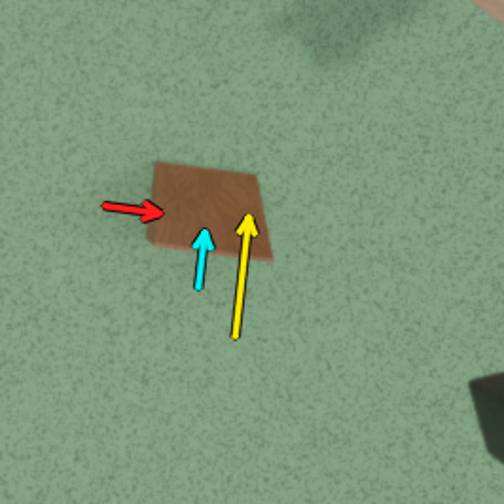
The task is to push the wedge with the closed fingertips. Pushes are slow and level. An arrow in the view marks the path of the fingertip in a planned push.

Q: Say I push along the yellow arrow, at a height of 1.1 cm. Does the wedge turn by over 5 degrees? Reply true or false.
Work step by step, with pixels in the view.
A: The push goes from (235, 336) to (248, 217).
In the view, it goes mostly up.
The center of mass is at (204, 219).
The push's line passes right of the center of mass.
Pushing up, right of the center of mass, turns it counterclockwise.
Answer: true
